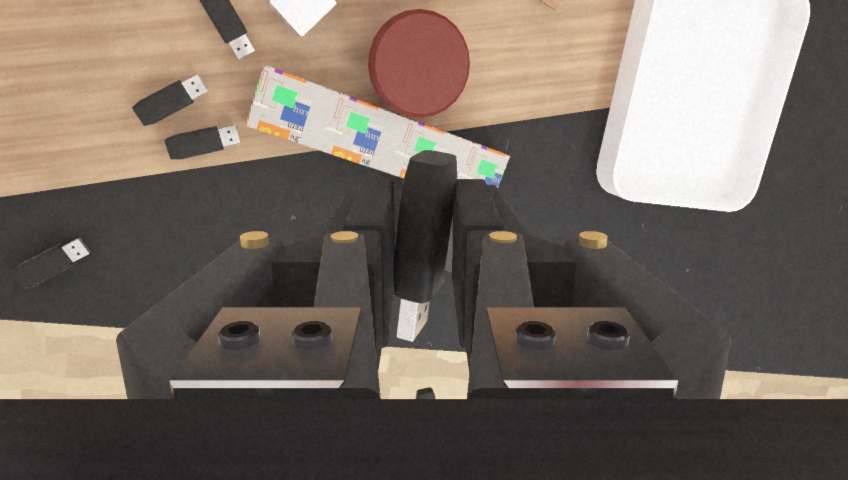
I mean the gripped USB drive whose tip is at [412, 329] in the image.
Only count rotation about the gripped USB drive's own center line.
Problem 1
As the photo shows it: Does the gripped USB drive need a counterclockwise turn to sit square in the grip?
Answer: Yes
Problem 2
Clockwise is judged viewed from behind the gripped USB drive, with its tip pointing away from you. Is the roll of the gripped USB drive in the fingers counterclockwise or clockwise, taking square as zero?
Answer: Clockwise
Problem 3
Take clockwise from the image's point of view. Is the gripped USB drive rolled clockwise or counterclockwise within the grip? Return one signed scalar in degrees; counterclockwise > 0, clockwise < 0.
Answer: -18
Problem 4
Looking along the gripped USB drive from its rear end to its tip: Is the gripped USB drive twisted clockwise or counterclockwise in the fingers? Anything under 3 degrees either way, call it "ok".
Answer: Clockwise
